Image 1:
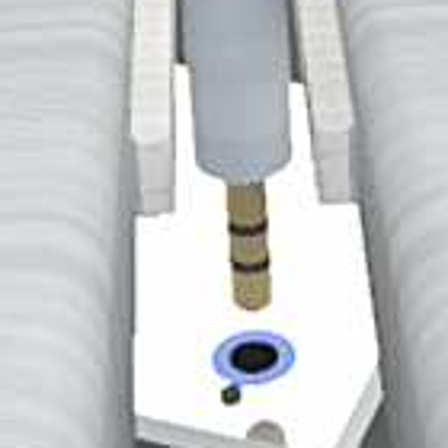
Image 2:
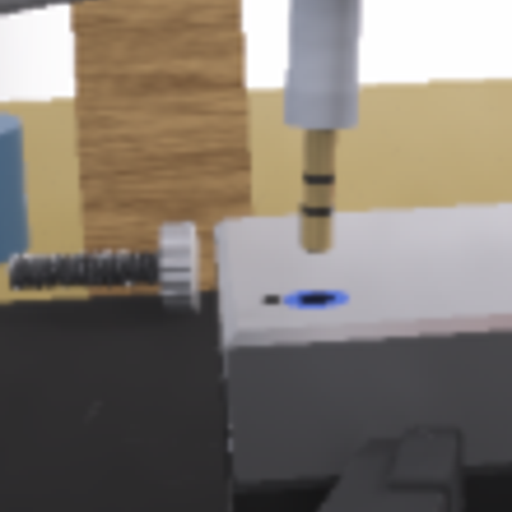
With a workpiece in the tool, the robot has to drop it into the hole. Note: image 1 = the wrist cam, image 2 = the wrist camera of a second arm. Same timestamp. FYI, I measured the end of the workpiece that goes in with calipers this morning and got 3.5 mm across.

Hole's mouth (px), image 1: (253, 357)
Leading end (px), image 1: (252, 304)
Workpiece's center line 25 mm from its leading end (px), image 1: (235, 31)
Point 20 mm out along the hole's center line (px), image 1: (234, 158)
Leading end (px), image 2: (316, 251)
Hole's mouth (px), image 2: (316, 299)
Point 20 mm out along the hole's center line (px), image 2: (309, 118)
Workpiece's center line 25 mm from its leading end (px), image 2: (325, 20)
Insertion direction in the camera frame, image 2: [0.00, 0.97, 0.24]
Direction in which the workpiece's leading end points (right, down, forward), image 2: [-0.07, 0.97, 0.22]
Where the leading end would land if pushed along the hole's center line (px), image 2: (318, 299)
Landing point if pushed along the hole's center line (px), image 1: (257, 357)
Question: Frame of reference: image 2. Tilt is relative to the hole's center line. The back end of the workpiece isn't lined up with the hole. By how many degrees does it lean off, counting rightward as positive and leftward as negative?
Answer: +4°
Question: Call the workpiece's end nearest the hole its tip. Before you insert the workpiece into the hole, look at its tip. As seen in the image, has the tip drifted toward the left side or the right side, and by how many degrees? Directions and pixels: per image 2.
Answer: The left side, 4 degrees
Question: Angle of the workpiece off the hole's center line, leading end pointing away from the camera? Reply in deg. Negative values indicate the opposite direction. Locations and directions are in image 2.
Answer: -1
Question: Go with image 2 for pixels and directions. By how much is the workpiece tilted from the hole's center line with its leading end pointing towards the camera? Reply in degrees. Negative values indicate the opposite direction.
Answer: +1
